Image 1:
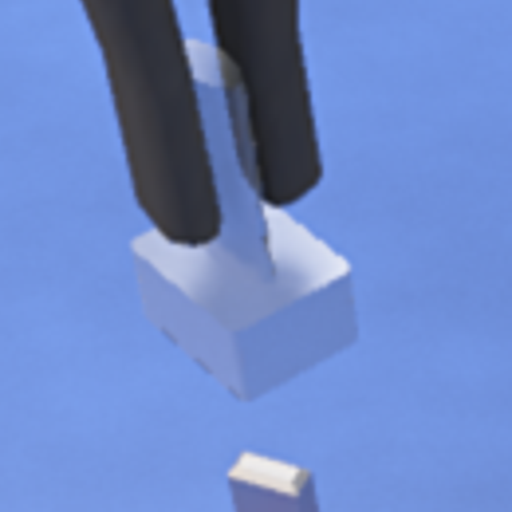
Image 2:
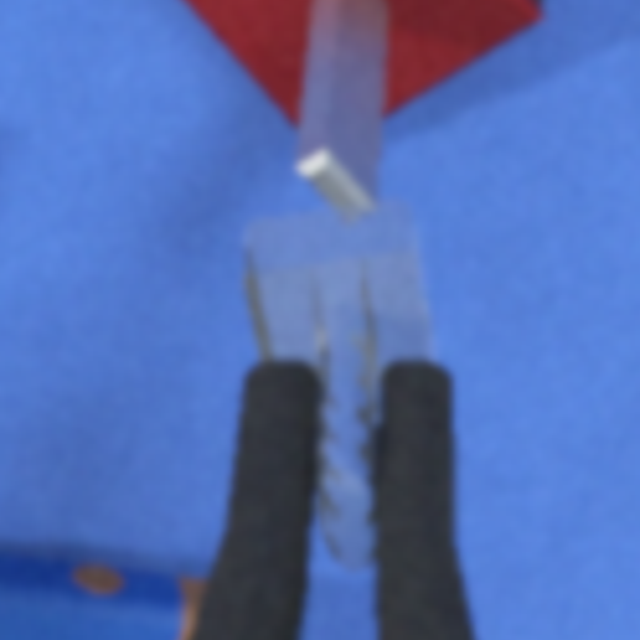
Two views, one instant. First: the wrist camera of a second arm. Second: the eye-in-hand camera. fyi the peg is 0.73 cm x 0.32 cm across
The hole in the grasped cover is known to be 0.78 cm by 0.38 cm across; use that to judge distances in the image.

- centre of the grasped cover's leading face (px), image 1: (251, 328)
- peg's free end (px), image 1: (268, 467)
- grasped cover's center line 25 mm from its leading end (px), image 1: (212, 97)
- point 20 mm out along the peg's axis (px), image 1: (237, 315)
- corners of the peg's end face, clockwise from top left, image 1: (245, 453), (299, 468), (291, 481), (237, 465)
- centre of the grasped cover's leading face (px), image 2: (344, 299)
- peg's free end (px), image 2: (336, 194)
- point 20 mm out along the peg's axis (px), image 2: (325, 334)
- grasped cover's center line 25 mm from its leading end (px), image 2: (347, 490)
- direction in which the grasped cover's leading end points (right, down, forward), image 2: [-0.05, -0.51, 0.86]
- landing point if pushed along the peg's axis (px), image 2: (352, 184)
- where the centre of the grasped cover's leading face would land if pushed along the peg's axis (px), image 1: (276, 454)

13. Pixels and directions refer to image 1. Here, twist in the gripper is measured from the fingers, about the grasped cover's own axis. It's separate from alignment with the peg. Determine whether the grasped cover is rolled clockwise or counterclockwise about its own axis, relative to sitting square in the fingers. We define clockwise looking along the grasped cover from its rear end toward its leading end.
counterclockwise

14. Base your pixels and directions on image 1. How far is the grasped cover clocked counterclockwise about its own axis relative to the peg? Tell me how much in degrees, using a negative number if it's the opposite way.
-28

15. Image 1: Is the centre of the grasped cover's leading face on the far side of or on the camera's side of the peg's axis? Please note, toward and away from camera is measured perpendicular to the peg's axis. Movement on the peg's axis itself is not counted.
far side

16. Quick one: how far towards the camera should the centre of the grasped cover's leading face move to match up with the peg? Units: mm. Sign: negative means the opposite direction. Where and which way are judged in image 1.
1

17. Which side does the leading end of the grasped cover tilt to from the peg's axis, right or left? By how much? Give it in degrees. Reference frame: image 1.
left, 1°

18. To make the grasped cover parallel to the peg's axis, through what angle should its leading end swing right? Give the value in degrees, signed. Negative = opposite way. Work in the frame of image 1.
1

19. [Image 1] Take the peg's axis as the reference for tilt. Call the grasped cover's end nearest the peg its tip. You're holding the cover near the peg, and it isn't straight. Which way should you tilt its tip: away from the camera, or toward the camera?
away

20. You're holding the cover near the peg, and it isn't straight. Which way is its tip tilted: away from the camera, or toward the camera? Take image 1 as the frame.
toward

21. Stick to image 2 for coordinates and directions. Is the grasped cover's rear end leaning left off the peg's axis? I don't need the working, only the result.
no

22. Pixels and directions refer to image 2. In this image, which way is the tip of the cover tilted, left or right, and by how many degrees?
Left, 2 degrees
